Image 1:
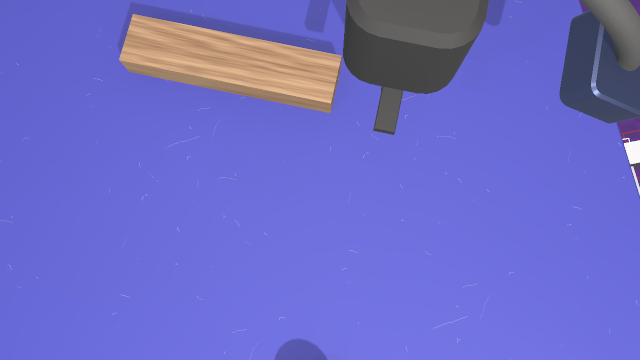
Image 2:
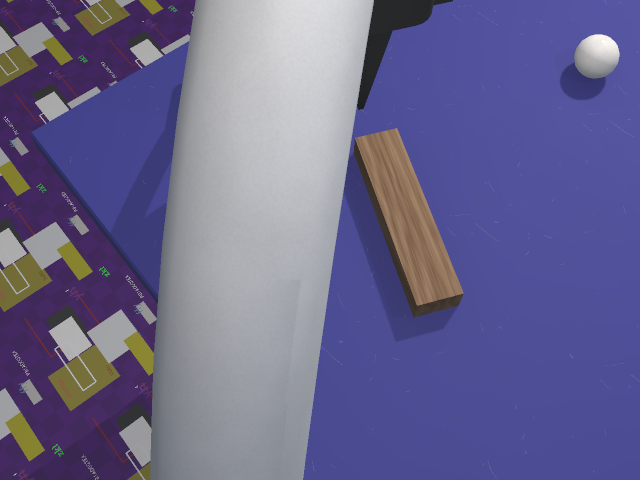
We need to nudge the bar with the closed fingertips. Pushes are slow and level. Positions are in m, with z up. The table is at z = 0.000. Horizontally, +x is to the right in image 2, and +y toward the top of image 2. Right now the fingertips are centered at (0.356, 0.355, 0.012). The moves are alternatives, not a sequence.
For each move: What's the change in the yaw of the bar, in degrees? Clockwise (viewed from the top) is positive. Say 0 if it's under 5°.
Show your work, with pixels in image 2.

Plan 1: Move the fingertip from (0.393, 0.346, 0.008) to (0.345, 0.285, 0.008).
Center of mass: (404, 218)
Path: (402, 118) to (349, 177)
Looking along the push, its line passes 0.060 m right of the center of mass.
Pushing on the right turns it counterclockwise.
Answer: -22

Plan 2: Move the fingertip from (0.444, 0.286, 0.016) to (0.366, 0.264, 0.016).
Center of mass: (404, 218)
Path: (468, 171) to (376, 193)
Looking along the push, its line passes 0.026 m right of the center of mass.
Pushing on the right turns it counterclockwise.
Answer: -24
